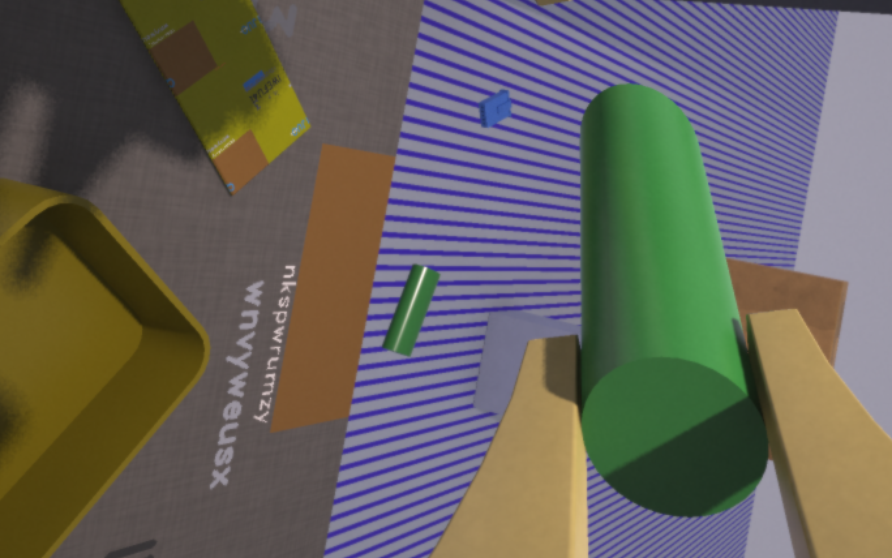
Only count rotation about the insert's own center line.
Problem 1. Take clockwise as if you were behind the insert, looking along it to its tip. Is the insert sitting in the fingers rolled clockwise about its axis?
no
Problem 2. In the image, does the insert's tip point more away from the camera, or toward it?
away
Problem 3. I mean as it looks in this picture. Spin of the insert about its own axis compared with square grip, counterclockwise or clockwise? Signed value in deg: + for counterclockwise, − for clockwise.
17
